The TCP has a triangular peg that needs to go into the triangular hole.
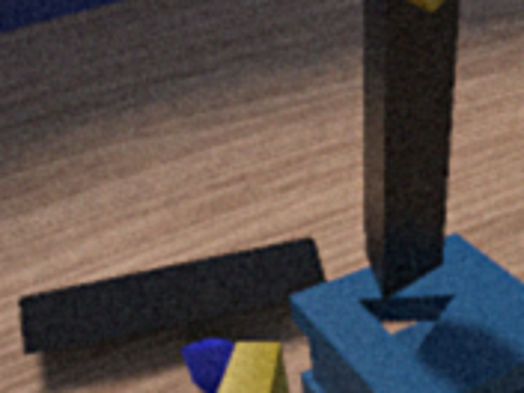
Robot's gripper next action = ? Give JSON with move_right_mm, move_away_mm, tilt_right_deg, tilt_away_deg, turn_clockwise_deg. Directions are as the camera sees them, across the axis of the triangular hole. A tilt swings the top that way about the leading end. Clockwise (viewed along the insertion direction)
{"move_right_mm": 2.5, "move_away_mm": -1.9, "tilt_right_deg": -2, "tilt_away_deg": 3, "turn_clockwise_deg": -19}
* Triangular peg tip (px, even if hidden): (396, 274)
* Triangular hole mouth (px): (408, 314)
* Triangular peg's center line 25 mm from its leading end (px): (398, 179)
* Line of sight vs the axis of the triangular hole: 51°
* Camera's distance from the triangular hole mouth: 17.4 cm
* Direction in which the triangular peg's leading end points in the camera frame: [-0.05, 0.80, 0.60]
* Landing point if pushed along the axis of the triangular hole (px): (397, 309)
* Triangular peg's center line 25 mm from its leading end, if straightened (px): (395, 176)
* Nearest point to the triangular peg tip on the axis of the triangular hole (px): (407, 279)
